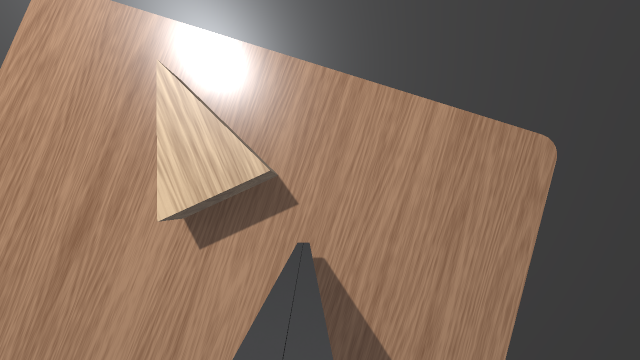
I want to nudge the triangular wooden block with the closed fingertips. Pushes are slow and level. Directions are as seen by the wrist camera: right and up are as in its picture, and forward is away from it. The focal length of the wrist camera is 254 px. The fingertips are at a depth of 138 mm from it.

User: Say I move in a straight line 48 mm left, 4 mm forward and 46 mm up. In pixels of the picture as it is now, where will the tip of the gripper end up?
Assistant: (219, 171)

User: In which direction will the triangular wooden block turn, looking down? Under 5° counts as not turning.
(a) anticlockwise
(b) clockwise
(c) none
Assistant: c

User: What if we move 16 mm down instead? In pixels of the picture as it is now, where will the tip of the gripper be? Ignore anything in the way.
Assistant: (304, 284)
